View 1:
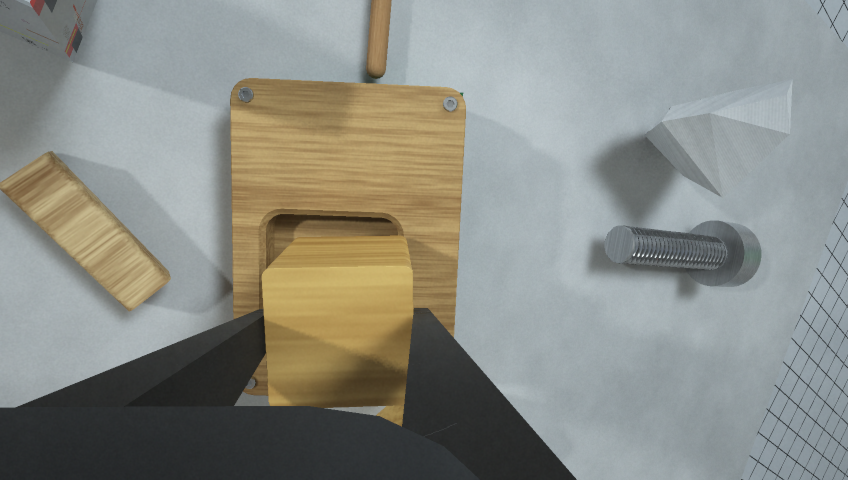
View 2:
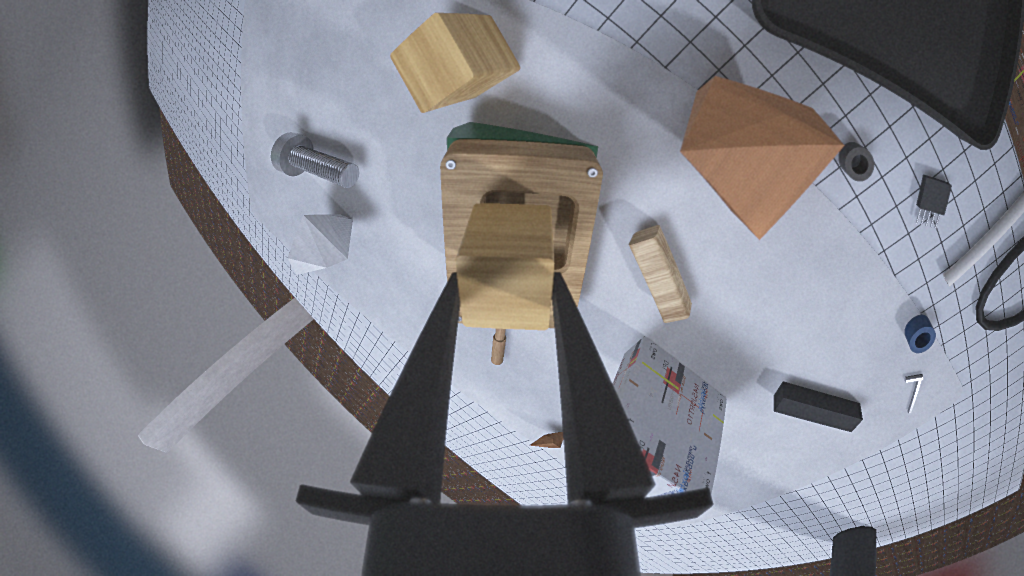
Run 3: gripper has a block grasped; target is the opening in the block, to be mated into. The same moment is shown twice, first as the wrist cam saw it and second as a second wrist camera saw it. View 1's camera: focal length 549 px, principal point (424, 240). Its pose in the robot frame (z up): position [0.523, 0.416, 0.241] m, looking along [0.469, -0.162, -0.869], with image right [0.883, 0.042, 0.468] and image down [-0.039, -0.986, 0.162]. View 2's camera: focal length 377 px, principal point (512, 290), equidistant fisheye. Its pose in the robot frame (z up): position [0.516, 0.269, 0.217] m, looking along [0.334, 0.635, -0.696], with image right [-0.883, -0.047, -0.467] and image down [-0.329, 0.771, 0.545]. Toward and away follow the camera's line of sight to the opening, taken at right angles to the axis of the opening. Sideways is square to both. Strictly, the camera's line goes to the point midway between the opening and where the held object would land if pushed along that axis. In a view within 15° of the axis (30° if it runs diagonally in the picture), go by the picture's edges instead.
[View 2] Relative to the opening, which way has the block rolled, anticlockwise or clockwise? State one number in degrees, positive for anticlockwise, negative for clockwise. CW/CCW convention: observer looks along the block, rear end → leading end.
3

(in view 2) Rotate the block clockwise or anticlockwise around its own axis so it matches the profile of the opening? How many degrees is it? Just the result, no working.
3° clockwise

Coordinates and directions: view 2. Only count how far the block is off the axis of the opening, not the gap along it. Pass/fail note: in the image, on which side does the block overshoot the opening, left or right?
Left

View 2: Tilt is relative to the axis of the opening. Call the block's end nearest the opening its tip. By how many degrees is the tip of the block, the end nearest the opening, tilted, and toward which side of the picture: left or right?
2° to the right

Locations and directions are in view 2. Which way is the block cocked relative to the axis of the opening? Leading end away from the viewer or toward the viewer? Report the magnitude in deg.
1° away

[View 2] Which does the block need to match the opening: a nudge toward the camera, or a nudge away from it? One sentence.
It needs a nudge away from the camera.

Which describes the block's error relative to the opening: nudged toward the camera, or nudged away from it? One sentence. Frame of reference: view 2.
It's nudged toward the camera.
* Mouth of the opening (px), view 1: (330, 281)
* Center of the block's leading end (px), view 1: (351, 291)
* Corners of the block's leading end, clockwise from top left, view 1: (292, 237), (406, 235), (407, 342), (297, 345)
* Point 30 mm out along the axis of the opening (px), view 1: (316, 305)
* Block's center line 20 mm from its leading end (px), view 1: (347, 308)
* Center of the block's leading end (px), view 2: (512, 237)
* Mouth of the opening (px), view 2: (527, 235)
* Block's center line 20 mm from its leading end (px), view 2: (509, 259)
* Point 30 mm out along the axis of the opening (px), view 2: (528, 269)
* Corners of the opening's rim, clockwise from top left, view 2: (483, 193), (576, 198), (565, 272), (483, 268)
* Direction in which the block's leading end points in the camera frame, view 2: [0.06, -0.62, 0.78]
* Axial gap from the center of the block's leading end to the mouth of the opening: 0.0060 m
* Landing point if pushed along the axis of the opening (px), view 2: (512, 231)
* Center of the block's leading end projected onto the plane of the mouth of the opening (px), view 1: (353, 286)
